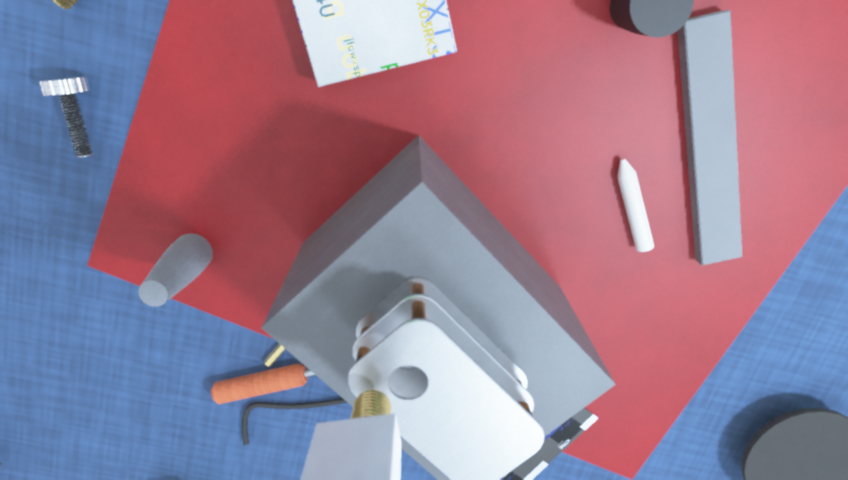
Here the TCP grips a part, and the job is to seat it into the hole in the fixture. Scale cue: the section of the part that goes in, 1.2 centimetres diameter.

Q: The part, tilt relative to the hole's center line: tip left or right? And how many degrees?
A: Right, 1.5°

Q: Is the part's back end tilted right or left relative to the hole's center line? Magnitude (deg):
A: Left, 1.5°

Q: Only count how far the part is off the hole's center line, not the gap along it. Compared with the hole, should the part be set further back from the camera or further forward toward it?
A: Further forward

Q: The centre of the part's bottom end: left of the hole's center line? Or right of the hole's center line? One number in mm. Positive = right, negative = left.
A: -10.9

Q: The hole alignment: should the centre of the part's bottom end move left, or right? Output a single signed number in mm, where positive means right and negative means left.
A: 10.9

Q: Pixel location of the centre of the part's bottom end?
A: (372, 405)

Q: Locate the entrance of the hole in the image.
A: (408, 382)

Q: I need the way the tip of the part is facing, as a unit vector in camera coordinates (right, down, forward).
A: [0.00, -0.23, 0.97]

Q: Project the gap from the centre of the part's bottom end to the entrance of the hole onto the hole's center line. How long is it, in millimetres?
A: 7.2 mm

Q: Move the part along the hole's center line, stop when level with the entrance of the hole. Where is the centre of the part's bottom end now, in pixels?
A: (374, 392)
